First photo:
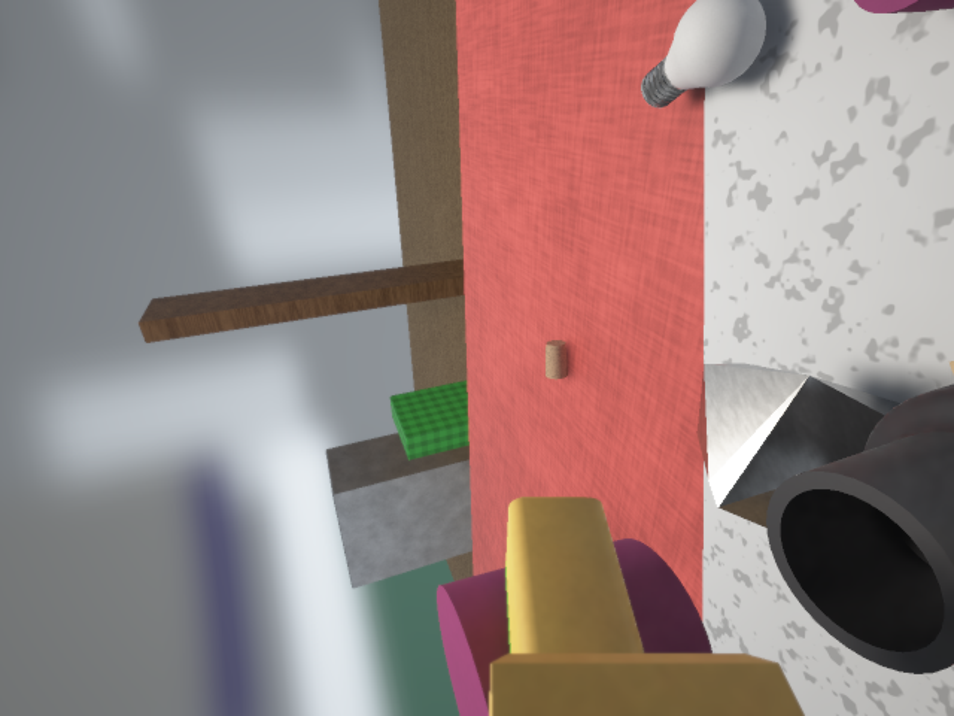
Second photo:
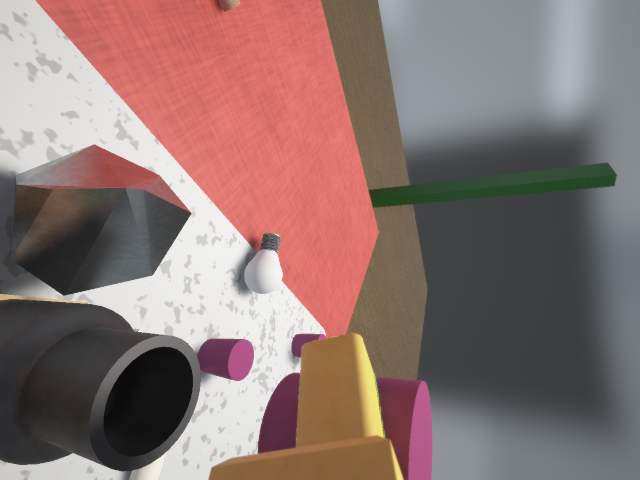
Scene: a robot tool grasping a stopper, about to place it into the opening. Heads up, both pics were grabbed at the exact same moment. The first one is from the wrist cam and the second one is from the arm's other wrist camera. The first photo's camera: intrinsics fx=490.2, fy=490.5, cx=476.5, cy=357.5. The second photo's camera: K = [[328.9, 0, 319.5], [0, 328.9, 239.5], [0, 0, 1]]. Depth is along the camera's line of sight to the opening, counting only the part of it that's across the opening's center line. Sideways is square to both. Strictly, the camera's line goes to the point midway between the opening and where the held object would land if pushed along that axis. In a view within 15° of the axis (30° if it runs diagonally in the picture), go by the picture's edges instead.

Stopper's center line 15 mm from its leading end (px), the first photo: x=547, y=662
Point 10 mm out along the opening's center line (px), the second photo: x=186, y=406
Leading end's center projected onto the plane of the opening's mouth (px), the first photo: x=844, y=540
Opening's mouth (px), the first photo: x=850, y=566
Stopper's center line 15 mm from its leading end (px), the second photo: x=363, y=444
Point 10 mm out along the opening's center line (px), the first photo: x=798, y=588
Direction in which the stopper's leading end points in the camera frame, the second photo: [-0.90, 0.04, 0.44]
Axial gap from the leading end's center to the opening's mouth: 33.1 mm
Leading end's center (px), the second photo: x=288, y=426
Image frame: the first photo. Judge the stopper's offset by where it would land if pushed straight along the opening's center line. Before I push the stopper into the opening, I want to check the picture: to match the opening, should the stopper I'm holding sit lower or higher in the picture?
lower
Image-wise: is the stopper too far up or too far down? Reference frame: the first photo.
Too far up
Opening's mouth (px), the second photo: x=154, y=398
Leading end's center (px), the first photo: x=655, y=618
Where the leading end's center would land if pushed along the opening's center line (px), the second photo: x=167, y=398
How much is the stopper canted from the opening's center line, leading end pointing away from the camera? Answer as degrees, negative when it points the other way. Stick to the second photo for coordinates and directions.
0
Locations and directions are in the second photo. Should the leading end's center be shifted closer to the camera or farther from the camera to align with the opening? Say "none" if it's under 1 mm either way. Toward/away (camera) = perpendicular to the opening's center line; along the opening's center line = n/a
Closer
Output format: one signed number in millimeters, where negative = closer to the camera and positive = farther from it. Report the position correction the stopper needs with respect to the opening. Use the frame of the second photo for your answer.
-3.8
